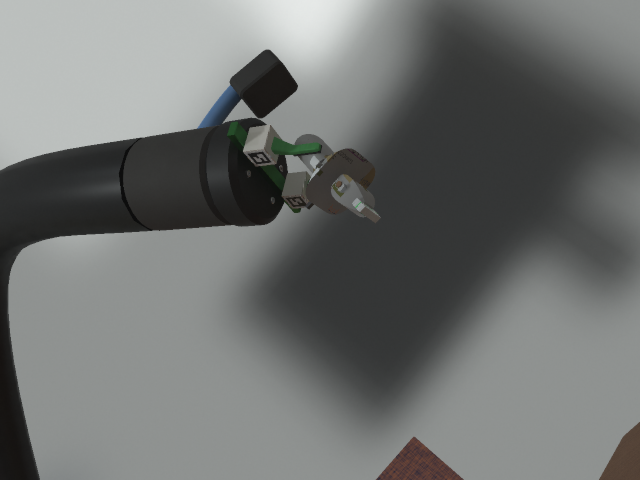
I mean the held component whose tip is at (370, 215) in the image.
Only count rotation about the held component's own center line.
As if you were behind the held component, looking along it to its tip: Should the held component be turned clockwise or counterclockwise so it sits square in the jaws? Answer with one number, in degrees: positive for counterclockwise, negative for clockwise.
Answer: 12
